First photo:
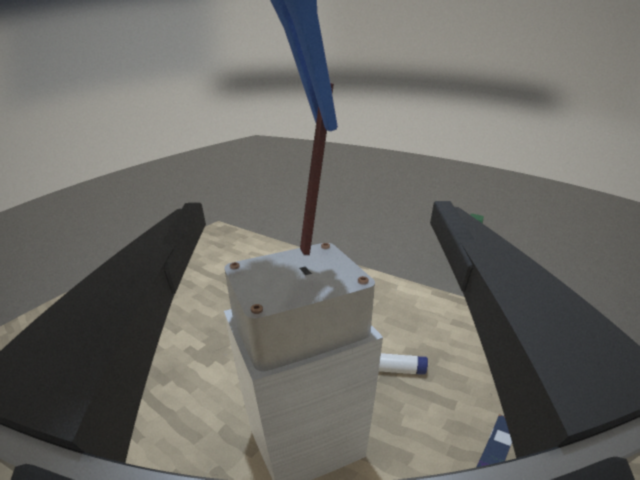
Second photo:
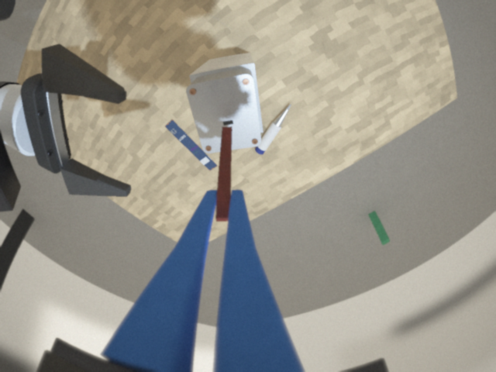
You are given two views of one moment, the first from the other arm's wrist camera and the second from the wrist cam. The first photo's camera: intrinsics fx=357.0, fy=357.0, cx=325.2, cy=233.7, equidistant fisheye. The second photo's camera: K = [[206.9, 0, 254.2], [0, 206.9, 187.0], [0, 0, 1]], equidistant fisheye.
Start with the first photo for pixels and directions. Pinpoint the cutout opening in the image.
(305, 270)

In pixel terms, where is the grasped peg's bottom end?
(304, 252)

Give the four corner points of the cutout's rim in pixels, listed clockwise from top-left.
(298, 267), (305, 266), (312, 273), (305, 275)

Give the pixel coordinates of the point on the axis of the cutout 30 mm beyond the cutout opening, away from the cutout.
(303, 214)

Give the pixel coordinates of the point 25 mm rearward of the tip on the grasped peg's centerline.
(311, 202)

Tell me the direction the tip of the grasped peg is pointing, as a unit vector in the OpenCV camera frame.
[-0.14, 0.92, 0.35]

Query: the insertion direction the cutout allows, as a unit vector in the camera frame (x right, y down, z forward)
[0.00, 0.91, 0.42]

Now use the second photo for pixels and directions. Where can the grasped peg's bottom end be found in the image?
(227, 128)

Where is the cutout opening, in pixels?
(228, 122)

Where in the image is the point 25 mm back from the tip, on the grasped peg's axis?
(226, 149)

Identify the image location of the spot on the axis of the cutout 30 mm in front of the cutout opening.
(225, 140)

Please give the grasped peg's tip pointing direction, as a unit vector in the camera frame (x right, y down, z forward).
[-0.06, -0.77, 0.63]

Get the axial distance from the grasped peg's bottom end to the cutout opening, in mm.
10.2

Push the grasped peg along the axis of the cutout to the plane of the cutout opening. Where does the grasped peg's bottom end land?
(228, 122)

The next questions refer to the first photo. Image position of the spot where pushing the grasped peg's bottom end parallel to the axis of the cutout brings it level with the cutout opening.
(305, 270)

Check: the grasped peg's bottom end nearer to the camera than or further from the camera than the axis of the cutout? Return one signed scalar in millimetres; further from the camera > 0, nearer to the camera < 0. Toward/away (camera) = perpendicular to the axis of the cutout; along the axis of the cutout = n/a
-0.1

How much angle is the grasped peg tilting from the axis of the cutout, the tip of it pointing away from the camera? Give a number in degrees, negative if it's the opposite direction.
-3

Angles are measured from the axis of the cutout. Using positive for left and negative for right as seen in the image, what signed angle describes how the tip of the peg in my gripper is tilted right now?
8°

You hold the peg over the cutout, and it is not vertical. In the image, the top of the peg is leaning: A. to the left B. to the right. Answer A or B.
B
